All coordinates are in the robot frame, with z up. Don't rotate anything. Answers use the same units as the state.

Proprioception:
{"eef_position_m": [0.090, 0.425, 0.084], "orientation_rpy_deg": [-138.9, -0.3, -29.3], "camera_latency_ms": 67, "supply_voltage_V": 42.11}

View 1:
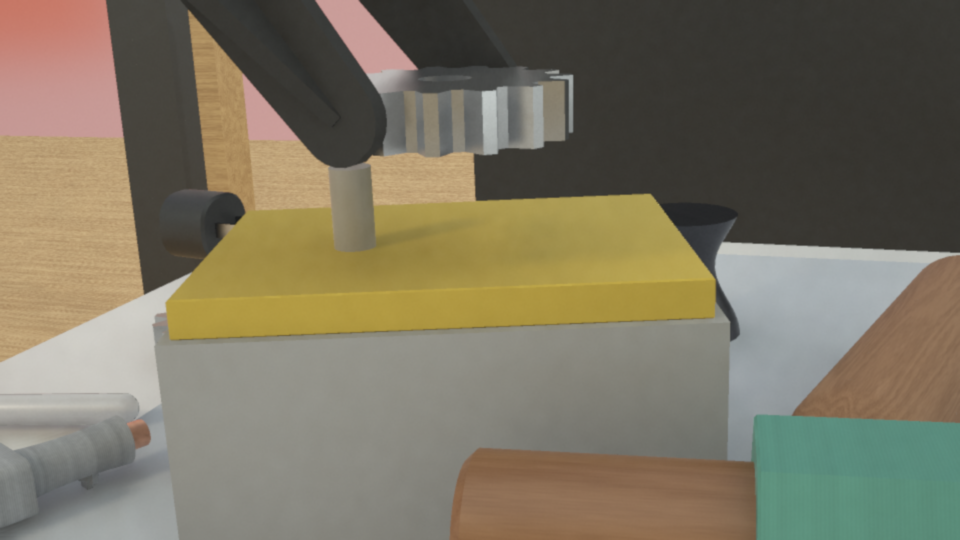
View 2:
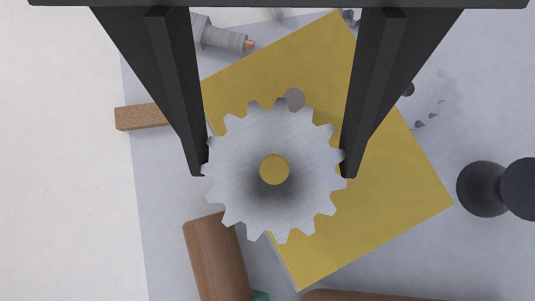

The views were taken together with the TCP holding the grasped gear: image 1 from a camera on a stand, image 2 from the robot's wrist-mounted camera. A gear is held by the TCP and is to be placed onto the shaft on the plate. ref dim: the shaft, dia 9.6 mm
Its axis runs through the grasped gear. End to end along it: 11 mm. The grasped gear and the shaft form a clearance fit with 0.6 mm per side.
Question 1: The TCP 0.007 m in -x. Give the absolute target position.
[0.083, 0.425, 0.084]
